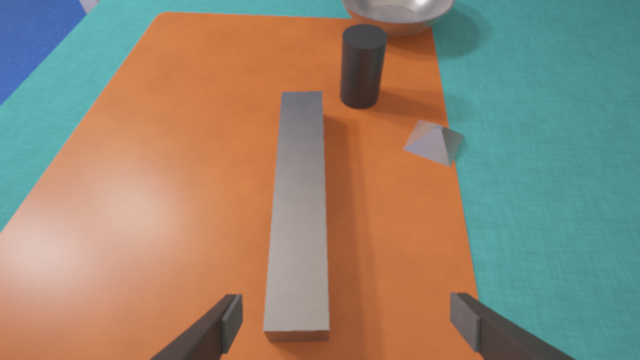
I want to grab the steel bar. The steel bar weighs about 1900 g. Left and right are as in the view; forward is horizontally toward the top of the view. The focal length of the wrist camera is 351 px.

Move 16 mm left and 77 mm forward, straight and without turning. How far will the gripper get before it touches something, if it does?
All the way

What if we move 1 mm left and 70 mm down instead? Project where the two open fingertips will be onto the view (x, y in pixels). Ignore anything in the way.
[262, 341] and [415, 341]

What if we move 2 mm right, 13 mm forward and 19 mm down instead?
[257, 293] and [438, 292]
